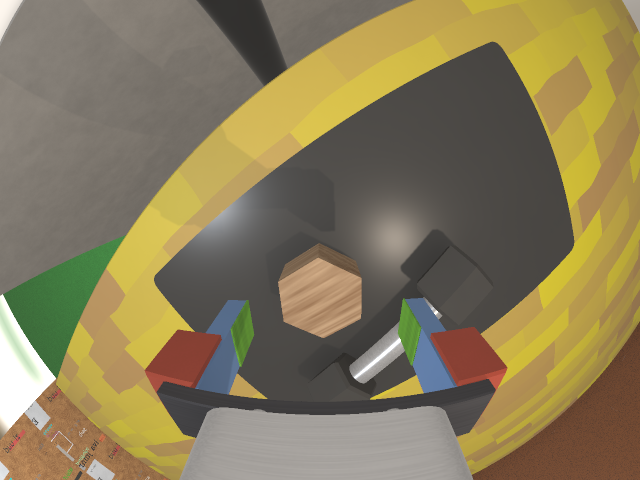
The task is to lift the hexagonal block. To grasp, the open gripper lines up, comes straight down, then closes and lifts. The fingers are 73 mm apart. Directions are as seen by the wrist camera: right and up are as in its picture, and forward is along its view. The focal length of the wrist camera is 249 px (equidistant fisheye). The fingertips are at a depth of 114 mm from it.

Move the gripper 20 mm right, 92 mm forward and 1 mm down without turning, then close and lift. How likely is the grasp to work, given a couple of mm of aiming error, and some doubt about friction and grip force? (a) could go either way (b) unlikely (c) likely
b

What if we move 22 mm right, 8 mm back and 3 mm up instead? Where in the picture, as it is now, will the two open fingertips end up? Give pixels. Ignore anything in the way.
[293, 318] and [446, 310]

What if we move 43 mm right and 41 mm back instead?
[347, 358] and [521, 332]

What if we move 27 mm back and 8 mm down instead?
[235, 356] and [418, 354]

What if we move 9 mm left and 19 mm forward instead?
[245, 307] and [375, 307]
